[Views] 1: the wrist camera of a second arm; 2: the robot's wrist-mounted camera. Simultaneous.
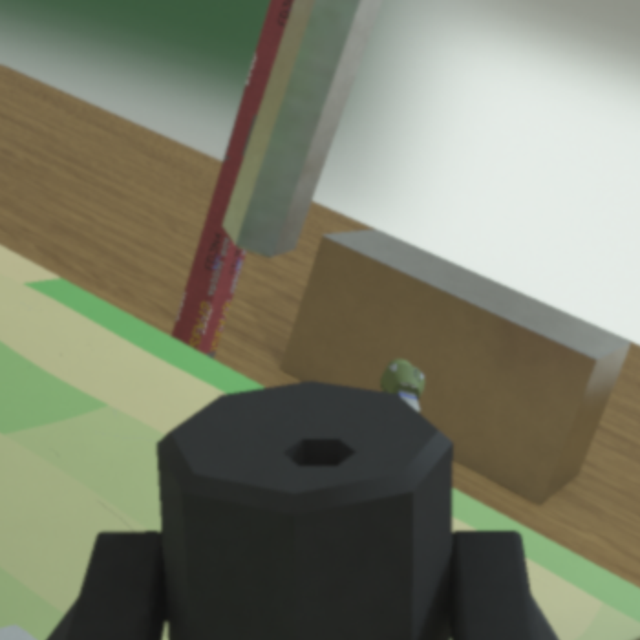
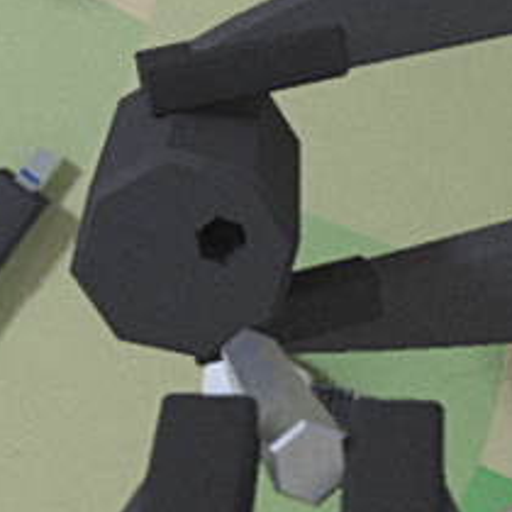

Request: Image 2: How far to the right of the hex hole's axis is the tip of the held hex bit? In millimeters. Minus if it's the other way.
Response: 5.6
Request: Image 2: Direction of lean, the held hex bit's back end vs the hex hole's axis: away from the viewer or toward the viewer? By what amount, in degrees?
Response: 21 degrees toward
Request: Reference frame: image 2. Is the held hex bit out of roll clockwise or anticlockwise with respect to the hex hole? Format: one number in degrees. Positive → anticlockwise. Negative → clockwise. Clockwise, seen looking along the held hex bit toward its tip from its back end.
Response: -1
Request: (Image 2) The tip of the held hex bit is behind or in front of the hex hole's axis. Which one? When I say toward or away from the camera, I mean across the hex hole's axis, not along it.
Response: behind
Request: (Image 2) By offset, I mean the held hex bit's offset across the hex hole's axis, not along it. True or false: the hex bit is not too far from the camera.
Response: False
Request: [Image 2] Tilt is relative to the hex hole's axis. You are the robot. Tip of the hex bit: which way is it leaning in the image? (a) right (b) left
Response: b
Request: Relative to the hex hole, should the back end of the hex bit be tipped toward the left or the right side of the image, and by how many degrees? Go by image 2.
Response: Toward the left side, 4 degrees
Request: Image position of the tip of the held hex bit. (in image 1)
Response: (257, 241)
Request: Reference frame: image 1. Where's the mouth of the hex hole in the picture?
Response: (319, 452)
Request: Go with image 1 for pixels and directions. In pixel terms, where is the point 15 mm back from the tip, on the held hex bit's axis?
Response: (299, 115)
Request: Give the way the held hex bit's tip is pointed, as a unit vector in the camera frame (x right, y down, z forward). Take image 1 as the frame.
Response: [-0.32, 0.86, 0.39]
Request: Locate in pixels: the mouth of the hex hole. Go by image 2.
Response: (221, 241)
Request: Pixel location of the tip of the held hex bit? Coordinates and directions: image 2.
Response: (249, 357)
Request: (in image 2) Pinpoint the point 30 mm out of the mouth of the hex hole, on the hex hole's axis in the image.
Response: (210, 334)
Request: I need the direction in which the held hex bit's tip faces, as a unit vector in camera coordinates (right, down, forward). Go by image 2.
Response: [-0.16, 0.06, 0.99]
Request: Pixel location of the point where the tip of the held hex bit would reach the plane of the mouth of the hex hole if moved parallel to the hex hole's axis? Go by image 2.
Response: (254, 272)
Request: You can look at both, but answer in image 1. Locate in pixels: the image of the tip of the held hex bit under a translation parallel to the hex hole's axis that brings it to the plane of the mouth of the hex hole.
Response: (265, 468)
